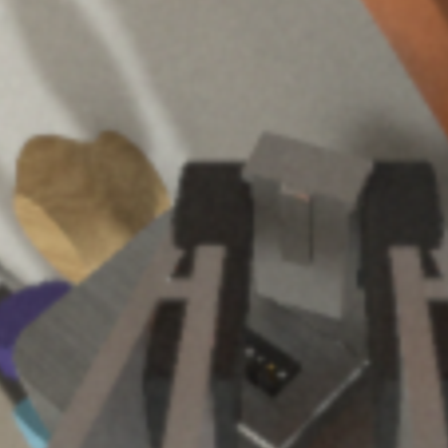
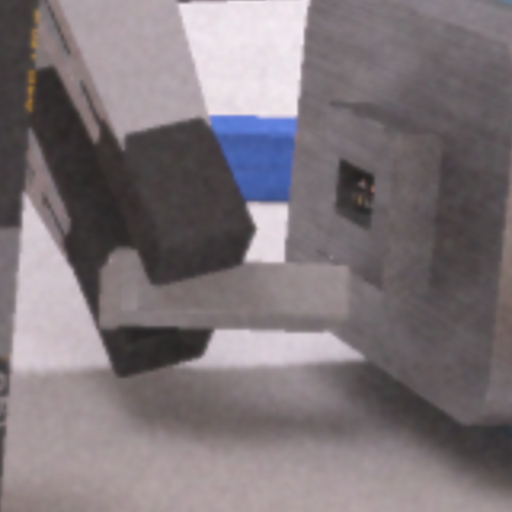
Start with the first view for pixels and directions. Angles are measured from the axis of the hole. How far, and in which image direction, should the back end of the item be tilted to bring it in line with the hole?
4° to the left

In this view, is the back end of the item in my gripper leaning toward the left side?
No

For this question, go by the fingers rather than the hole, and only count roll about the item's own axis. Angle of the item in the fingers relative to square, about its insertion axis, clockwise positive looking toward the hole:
+20°

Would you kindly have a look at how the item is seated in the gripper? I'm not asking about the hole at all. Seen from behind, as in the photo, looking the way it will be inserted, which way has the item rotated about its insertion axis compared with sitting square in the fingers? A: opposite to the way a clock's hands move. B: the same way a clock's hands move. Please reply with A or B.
B

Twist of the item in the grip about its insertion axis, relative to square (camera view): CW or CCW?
CW

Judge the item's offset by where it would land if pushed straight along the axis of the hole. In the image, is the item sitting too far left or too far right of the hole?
Right

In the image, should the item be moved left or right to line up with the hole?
Left

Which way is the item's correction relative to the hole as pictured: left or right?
Left

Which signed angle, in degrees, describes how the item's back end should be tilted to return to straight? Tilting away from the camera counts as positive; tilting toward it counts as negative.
+4°

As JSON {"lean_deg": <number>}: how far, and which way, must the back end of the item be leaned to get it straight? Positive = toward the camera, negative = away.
{"lean_deg": -4}

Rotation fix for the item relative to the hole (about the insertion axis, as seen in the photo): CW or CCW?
CW

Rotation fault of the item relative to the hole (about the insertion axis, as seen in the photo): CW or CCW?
CCW

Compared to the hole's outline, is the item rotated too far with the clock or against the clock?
against

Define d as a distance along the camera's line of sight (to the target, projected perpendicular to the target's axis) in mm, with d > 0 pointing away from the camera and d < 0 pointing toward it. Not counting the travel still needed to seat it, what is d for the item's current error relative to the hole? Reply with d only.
9.3
